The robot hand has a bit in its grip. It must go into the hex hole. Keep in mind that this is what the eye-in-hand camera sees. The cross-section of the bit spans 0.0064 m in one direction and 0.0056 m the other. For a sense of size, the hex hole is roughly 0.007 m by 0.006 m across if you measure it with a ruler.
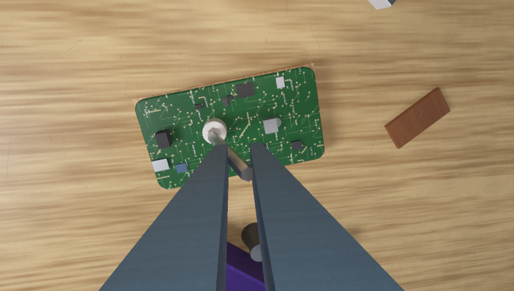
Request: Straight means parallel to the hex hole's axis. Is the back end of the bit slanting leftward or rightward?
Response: It slants rightward.
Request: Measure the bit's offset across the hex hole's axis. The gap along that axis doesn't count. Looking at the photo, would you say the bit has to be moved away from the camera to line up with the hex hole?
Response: No
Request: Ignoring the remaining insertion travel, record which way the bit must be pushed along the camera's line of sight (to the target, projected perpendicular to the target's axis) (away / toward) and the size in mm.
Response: Toward, 1 mm
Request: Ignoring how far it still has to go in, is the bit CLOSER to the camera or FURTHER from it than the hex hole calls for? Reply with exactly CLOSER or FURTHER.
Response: FURTHER
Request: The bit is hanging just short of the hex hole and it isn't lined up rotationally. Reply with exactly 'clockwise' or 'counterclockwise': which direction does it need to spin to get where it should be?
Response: counterclockwise
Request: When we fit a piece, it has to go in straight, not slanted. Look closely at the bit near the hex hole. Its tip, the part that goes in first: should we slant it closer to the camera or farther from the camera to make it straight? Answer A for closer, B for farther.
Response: A
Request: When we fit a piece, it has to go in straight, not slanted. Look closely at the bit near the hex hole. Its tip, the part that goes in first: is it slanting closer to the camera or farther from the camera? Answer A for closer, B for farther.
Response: B
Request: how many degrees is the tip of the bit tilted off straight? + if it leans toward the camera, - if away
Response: -8°
